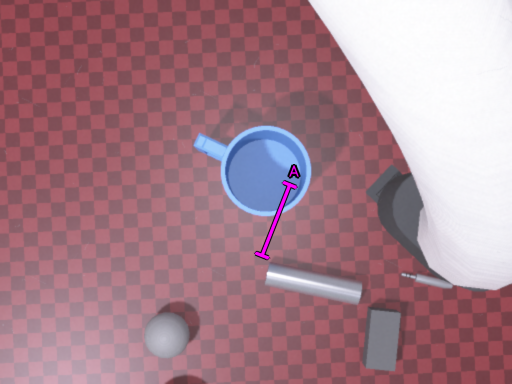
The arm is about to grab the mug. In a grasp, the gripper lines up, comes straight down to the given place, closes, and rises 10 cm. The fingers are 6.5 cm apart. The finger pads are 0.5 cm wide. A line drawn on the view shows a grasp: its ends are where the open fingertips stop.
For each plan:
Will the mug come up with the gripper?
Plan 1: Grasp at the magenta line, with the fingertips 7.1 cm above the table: Yes.
